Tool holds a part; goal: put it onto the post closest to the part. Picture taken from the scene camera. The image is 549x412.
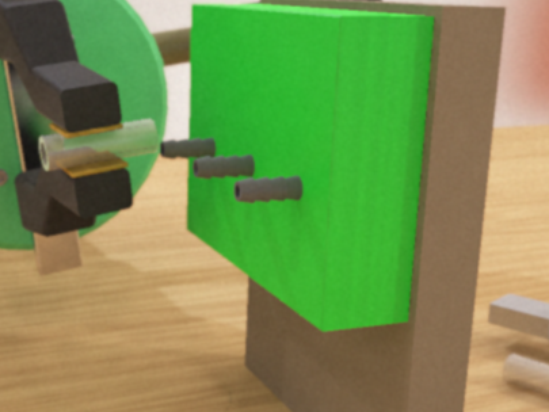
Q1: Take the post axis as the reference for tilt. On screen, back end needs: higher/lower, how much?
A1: Higher, 7°
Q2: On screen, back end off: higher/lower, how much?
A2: Lower, 7°
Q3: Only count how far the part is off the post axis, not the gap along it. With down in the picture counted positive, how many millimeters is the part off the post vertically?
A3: -3.3 mm
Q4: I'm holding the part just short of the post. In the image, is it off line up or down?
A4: up
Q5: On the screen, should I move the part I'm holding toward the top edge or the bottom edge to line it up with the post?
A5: bottom
